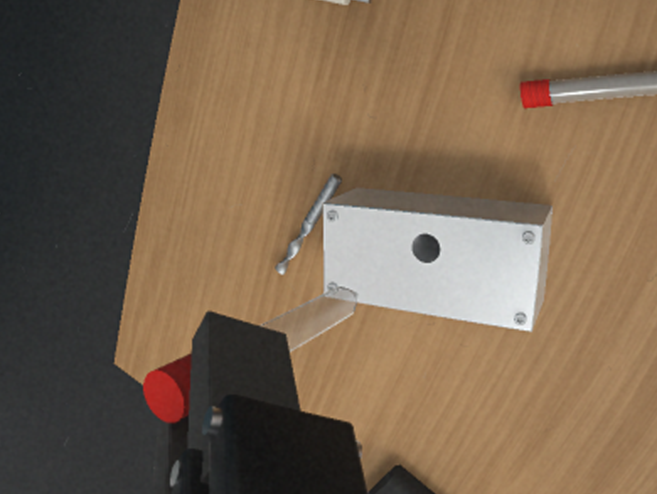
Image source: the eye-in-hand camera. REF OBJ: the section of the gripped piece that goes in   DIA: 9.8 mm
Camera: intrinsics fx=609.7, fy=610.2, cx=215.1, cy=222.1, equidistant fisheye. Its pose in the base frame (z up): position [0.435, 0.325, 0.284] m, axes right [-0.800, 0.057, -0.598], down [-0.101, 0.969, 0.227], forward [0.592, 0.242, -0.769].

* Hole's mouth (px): (425, 248)
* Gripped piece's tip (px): (354, 295)
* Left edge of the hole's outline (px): (411, 245)
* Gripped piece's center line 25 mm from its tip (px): (314, 317)
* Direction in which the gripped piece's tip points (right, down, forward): [0.64, -0.16, 0.75]
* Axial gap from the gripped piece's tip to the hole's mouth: 79.4 mm
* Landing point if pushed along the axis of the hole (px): (430, 233)
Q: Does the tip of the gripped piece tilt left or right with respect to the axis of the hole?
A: Right
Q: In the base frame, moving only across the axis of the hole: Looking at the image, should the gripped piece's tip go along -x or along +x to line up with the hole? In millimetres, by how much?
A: 1.7 mm +x
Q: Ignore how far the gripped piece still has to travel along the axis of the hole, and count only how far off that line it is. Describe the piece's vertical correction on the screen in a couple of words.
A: Move it down
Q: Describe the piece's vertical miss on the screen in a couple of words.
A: Too far up
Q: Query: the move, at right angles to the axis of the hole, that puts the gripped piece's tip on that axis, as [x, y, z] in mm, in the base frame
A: [1.7, 6.7, 0.0]
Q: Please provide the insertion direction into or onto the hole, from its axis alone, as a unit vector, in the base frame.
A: [0.00, 0.00, -1.00]
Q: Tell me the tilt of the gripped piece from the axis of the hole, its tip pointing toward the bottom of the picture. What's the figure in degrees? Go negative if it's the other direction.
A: 3.6
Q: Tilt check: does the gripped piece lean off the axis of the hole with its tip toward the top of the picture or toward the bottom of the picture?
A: Down
